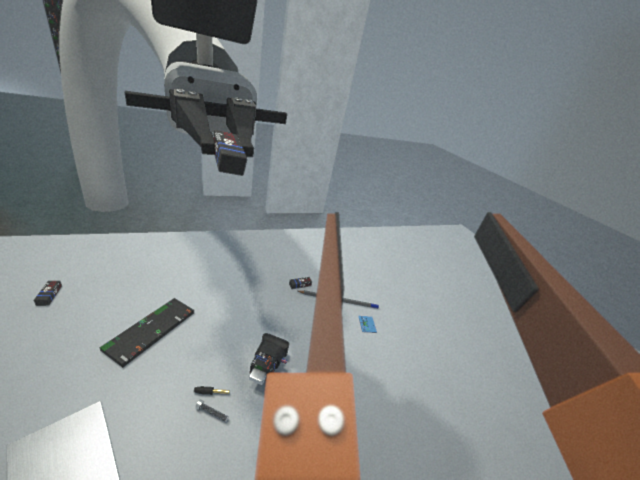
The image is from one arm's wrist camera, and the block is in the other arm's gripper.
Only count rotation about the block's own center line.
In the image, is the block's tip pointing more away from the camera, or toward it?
Toward

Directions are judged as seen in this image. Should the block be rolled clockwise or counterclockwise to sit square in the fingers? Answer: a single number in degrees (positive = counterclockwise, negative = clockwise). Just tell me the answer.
+8.4

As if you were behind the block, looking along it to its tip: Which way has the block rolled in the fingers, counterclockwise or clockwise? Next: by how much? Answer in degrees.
Counterclockwise, 8.4°
